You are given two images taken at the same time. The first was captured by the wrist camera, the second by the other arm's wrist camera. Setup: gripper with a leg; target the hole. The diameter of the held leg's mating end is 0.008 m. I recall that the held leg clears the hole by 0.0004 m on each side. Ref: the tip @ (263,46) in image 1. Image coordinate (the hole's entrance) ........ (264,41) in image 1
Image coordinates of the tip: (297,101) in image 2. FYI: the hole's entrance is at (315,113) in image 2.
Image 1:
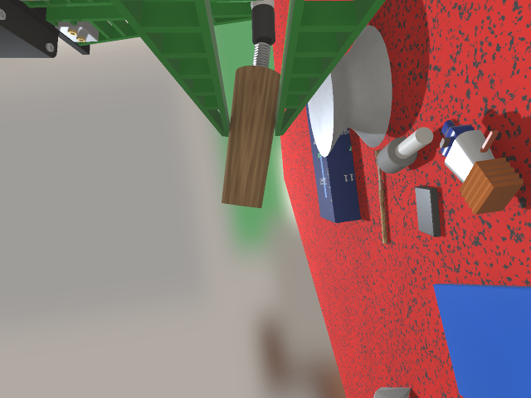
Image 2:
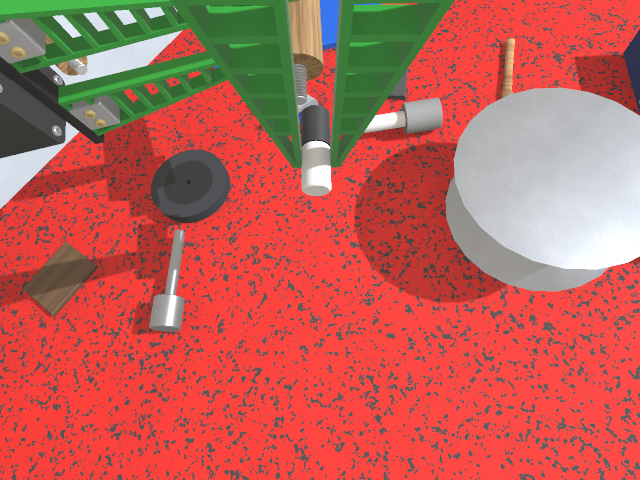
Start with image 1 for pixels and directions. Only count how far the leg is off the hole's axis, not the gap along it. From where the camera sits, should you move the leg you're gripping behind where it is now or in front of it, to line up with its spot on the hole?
Behind
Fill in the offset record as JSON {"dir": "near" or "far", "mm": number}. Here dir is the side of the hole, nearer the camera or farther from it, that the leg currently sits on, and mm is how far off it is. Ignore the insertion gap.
{"dir": "near", "mm": 7.3}
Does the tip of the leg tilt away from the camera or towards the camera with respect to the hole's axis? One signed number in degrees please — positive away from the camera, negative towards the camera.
0
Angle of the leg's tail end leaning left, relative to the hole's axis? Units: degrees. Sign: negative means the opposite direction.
+10
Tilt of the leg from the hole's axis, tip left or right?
right
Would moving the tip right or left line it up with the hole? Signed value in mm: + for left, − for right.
-0.6
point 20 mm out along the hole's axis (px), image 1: (265,80)
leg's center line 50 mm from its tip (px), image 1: (249,148)
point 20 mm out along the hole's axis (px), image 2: (314,73)
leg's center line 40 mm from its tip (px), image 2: (296,14)
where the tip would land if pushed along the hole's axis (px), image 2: (297,114)
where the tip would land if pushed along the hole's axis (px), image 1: (262,33)
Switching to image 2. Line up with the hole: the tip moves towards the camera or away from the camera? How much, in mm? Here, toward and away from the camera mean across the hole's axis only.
towards, 0.3 mm
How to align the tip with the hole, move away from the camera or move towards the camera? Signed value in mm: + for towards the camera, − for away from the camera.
+0.3
